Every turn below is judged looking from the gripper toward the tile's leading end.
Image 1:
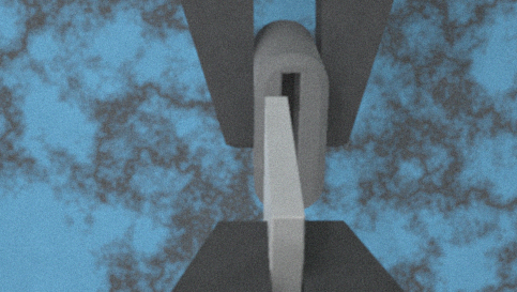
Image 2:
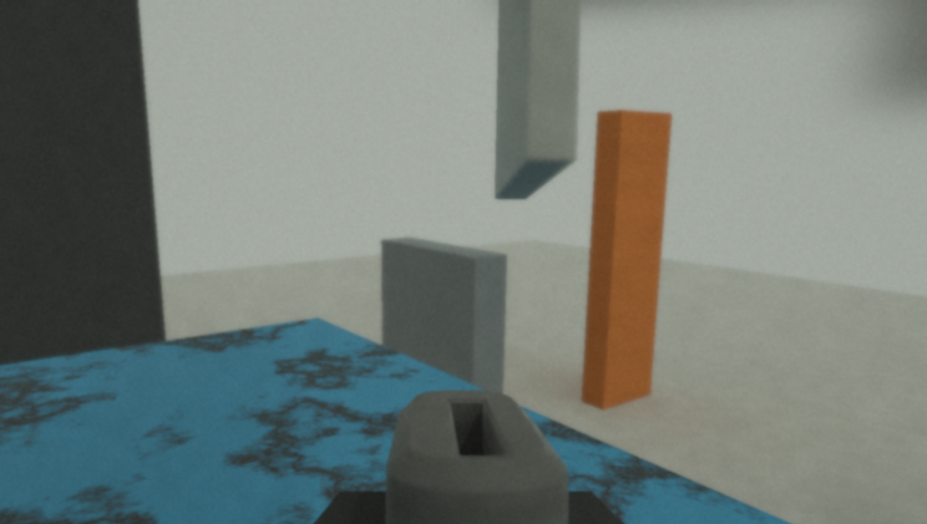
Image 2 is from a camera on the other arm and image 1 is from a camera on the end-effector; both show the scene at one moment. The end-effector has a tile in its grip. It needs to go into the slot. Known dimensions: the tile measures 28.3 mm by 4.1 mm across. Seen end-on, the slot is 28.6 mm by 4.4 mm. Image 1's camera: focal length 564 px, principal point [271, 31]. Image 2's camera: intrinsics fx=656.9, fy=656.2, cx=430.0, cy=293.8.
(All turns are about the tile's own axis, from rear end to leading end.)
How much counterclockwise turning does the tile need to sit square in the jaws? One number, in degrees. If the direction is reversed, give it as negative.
0
